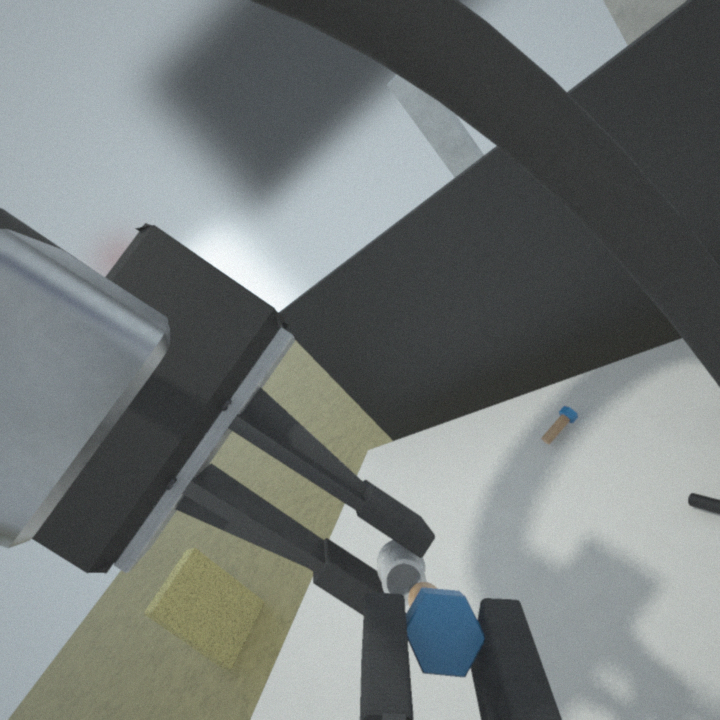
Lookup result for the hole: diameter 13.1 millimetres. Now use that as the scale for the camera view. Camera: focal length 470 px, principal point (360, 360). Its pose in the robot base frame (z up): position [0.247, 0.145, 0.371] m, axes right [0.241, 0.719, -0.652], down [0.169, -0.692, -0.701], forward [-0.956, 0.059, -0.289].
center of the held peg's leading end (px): (425, 600)
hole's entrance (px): (404, 582)
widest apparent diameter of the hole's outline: 37 px
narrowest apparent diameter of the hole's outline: 35 px
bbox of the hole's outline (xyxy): [386, 563, 422, 600]
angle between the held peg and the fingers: 38 degrees
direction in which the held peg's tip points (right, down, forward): [0.03, 0.31, 0.95]
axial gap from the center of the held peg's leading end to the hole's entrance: 12 mm
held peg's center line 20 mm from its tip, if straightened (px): (432, 627)
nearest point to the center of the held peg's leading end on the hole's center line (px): (406, 594)
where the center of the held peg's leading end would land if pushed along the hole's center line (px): (421, 587)
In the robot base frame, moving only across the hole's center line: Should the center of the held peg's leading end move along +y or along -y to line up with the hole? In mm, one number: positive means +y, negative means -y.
-3
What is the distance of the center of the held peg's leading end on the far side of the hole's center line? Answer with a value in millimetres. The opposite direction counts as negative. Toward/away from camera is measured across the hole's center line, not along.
3
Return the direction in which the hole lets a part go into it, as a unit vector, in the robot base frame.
[-0.93, 0.00, -0.38]
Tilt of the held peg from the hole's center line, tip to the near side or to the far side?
far side
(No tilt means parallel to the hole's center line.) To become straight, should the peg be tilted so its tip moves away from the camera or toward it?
It should be tilted so its tip moves toward the camera.
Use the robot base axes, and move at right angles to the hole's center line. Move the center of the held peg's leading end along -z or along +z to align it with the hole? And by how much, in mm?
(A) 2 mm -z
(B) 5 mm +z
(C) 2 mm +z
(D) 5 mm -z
B
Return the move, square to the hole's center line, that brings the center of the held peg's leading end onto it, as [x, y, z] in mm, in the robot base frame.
[-2.1, -3.3, 5.1]
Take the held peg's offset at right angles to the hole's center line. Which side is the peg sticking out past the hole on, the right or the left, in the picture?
right
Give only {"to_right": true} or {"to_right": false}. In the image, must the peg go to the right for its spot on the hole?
{"to_right": false}
